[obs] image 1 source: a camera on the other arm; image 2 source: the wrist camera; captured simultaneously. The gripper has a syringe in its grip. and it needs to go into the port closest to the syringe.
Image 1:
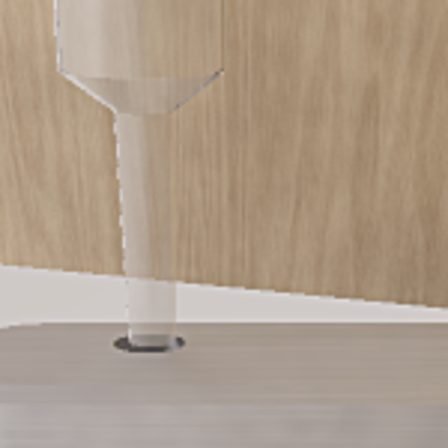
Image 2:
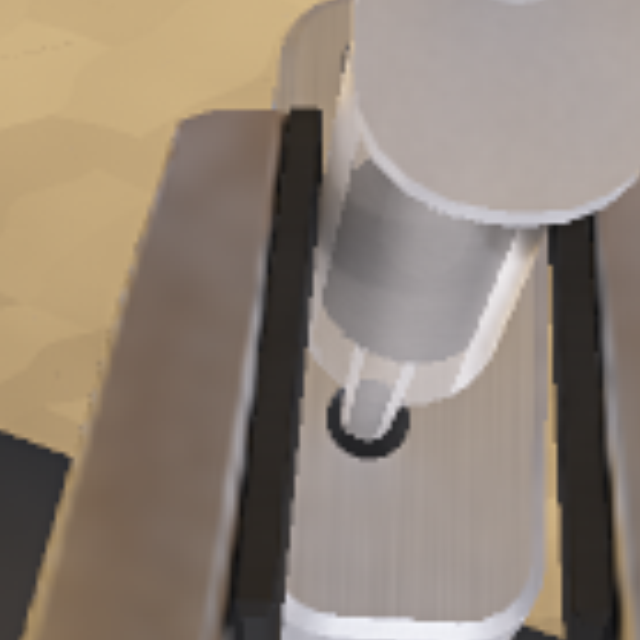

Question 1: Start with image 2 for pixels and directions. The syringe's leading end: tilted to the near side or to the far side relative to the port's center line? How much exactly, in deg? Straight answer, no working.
0.0°
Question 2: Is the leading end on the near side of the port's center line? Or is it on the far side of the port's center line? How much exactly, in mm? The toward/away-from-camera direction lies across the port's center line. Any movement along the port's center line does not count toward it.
0 mm
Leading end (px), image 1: [151, 340]
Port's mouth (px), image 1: [149, 343]
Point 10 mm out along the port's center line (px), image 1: [145, 220]
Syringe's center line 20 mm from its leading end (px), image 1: [143, 85]
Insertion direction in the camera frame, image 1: [0.00, 0.91, 0.42]
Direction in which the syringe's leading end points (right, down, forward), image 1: [0.00, 0.91, 0.42]
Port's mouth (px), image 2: [368, 418]
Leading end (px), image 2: [366, 415]
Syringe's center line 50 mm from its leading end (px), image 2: [463, 110]
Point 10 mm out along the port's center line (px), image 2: [383, 371]
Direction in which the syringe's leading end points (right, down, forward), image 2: [-0.13, 0.43, 0.90]
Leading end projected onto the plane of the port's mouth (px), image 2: [366, 416]
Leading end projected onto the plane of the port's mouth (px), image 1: [151, 342]
